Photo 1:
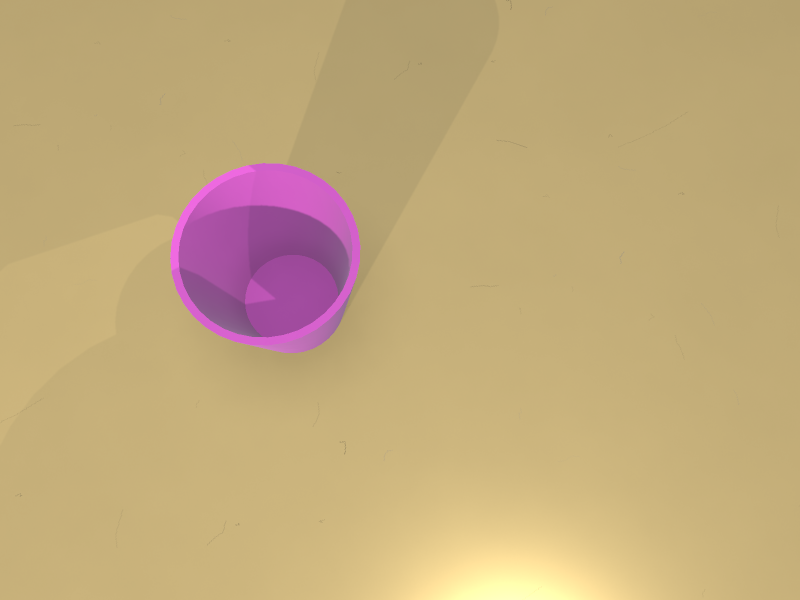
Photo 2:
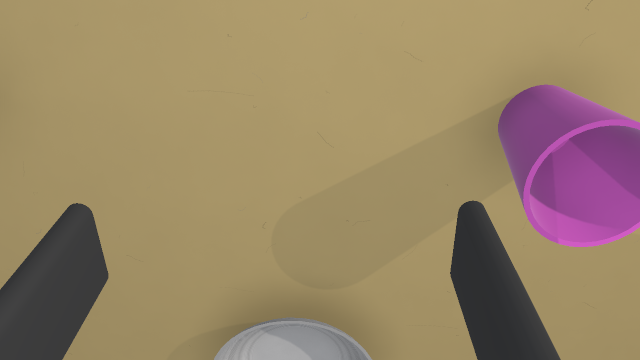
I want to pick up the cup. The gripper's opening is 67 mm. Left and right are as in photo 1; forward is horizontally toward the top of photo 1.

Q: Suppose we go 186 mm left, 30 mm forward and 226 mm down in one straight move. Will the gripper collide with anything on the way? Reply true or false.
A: true
